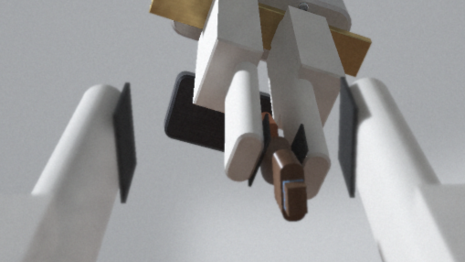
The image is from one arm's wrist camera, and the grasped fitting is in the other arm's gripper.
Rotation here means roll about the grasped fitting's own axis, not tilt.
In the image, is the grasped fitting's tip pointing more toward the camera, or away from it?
Toward
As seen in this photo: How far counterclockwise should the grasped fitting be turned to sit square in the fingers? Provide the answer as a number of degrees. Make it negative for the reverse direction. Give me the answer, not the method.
-22
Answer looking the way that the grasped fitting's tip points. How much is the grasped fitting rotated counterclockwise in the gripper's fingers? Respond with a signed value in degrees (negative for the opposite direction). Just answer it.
-22
